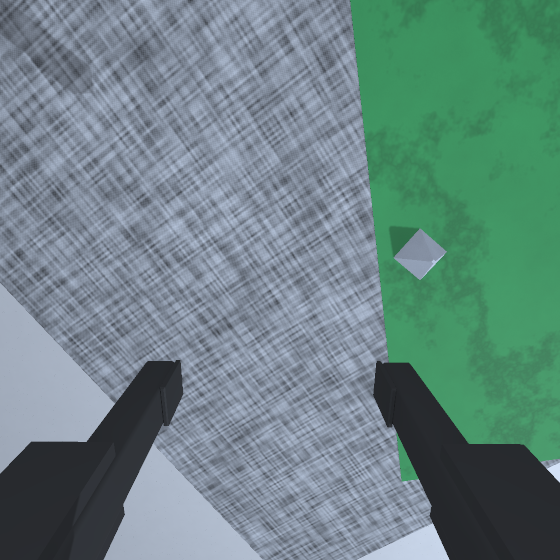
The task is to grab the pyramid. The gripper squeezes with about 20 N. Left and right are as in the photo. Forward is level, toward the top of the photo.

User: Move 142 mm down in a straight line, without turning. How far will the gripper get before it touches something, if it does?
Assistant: All the way
